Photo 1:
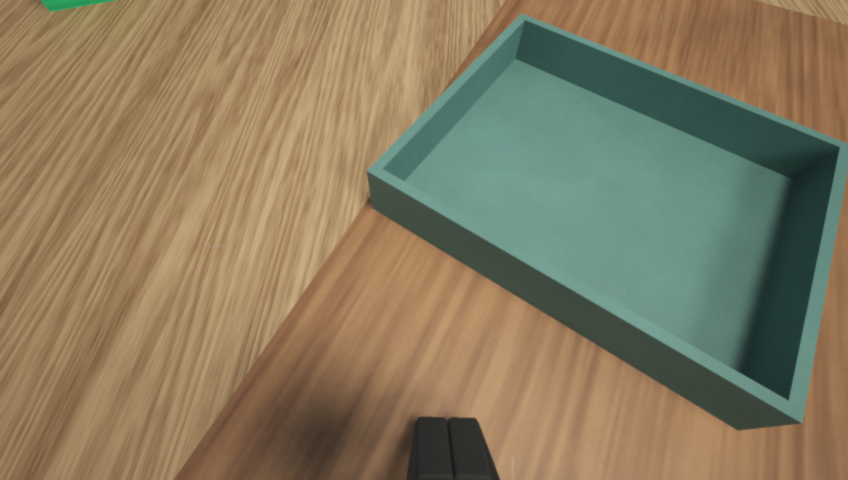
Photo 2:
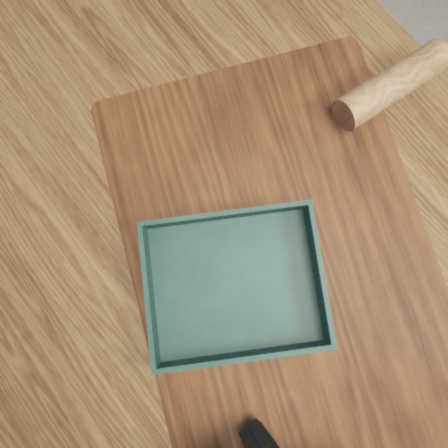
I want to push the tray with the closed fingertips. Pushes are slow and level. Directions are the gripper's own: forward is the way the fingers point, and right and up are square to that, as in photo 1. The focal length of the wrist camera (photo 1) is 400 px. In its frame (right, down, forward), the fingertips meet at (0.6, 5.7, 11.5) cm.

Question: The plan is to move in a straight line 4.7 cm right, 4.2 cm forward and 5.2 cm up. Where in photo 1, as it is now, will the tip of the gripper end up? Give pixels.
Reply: (570, 241)

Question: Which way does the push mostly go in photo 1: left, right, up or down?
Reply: up

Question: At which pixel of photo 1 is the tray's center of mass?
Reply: (601, 185)

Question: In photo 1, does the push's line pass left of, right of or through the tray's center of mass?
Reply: Through it

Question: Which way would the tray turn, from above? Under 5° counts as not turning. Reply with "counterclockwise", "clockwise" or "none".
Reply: none
